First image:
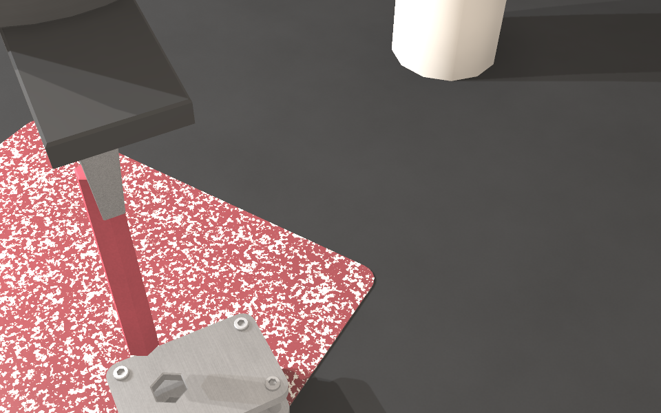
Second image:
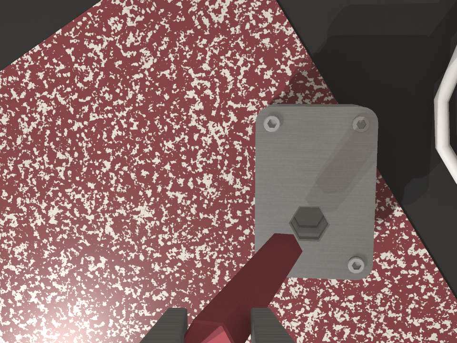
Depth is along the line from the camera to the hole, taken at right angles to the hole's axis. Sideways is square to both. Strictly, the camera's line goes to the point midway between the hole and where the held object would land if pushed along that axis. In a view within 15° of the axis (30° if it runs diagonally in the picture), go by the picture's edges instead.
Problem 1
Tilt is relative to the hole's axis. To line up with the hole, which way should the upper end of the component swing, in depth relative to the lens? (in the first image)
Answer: Toward the lens
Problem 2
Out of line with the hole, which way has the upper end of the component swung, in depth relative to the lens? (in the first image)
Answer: Away from the lens
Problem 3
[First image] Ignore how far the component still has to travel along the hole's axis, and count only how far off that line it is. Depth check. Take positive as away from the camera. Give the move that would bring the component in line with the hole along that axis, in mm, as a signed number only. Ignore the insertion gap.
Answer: -8
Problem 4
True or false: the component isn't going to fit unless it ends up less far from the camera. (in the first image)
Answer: True
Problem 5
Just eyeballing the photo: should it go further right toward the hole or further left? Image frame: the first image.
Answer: It should go further right.
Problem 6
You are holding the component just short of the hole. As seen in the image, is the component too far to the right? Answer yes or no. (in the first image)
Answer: No
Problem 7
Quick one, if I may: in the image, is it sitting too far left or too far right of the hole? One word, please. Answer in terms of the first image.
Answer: left
